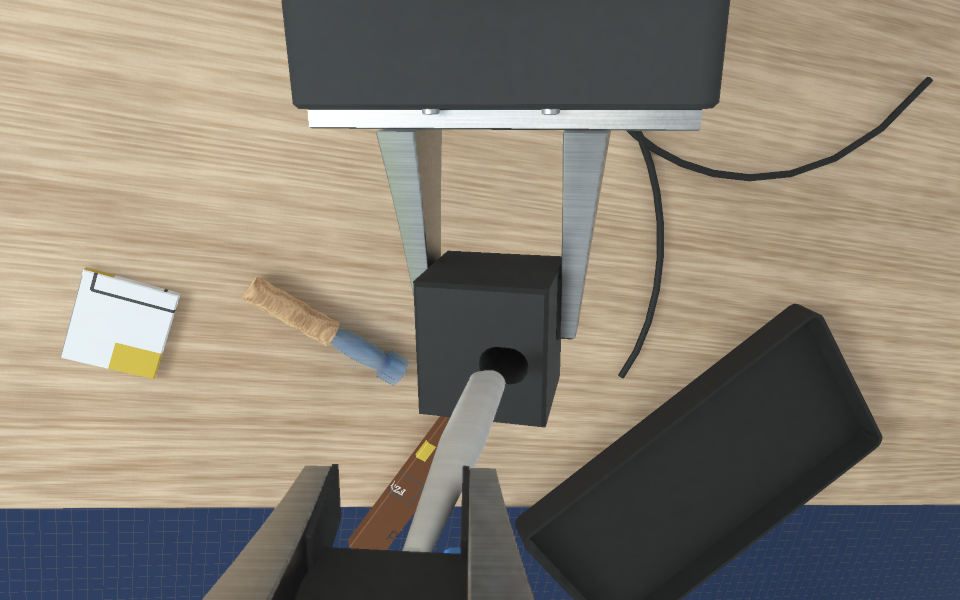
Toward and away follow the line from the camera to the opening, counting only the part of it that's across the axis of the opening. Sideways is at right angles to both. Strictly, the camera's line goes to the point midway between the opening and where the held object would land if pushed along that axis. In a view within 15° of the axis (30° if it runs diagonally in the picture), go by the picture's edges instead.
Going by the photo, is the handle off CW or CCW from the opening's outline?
It's off 4° CCW.
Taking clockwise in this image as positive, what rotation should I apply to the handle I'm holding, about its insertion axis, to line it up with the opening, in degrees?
+4°
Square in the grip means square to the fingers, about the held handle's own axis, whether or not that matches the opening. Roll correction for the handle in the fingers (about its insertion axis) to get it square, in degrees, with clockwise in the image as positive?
5°
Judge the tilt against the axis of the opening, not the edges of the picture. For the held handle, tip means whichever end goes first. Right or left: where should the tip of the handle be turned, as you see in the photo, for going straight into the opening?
right
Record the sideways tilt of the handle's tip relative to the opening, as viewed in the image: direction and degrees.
Left, 2°
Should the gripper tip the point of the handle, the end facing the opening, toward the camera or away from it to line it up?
Toward the camera
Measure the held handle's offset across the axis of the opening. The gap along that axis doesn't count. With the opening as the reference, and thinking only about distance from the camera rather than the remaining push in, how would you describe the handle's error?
Closer to the camera than the target
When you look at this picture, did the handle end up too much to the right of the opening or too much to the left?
left
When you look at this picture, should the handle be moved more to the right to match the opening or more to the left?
right
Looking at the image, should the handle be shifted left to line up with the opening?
No
